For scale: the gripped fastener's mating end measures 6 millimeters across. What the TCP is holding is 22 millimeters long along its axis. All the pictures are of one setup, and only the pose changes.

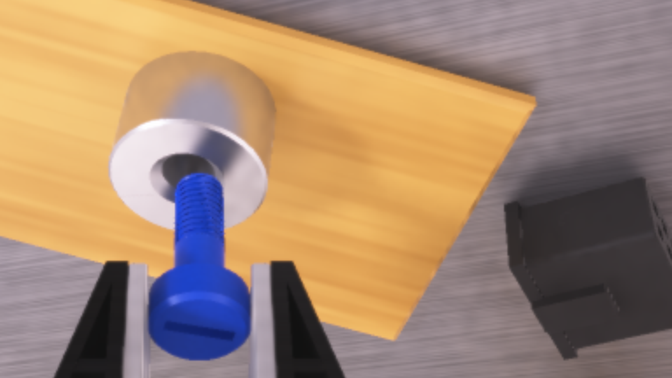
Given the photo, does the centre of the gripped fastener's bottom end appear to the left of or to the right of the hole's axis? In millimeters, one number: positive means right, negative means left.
+2
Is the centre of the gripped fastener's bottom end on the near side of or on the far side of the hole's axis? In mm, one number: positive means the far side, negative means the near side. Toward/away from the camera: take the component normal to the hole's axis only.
-1
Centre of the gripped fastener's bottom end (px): (199, 189)

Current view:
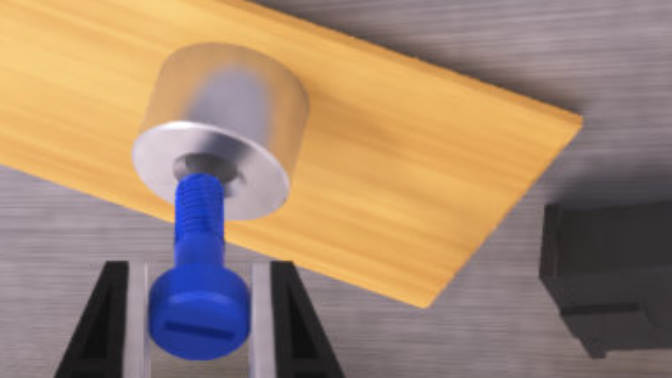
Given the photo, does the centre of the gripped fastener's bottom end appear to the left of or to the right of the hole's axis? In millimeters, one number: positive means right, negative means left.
-1
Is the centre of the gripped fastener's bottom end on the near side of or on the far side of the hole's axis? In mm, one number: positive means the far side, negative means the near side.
+1
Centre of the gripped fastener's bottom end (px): (199, 189)

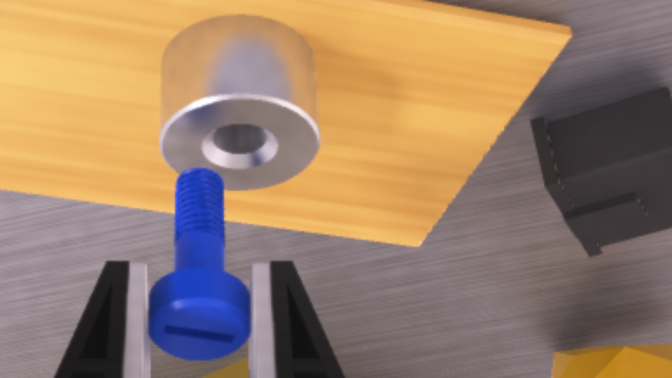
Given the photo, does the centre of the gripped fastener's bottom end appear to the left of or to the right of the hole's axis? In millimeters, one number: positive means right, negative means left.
-5
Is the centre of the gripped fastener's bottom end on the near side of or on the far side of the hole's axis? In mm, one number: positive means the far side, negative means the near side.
+1
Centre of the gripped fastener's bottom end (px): (199, 182)
